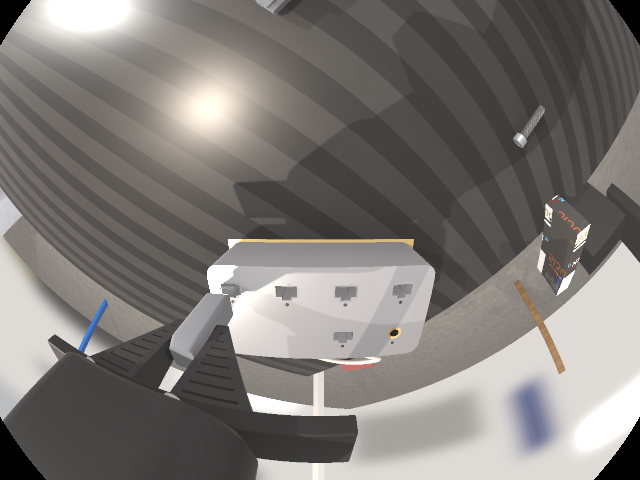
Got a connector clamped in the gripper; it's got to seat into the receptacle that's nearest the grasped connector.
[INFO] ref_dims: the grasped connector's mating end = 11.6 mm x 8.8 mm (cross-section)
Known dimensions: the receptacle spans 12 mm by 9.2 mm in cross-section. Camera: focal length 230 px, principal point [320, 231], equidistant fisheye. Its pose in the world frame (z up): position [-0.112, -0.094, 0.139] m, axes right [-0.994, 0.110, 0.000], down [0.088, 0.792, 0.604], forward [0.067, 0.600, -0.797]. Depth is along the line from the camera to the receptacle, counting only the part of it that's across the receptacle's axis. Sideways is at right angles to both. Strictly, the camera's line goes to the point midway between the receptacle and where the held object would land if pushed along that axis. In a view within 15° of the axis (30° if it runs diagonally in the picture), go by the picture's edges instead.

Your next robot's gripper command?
It's lined up and straight, so push it straight in.
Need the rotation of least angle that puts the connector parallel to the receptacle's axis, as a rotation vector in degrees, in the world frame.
[0, 0, 0]
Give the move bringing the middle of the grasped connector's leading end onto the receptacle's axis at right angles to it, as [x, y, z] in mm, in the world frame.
[0.0, 0.0, 0.0]
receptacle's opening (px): [230, 289]
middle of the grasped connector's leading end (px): [229, 291]
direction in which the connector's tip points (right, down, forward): [0.00, -0.26, 0.97]
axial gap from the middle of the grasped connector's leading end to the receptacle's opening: 2 mm
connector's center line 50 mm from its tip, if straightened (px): [189, 349]
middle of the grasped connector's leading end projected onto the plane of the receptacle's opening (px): [230, 289]
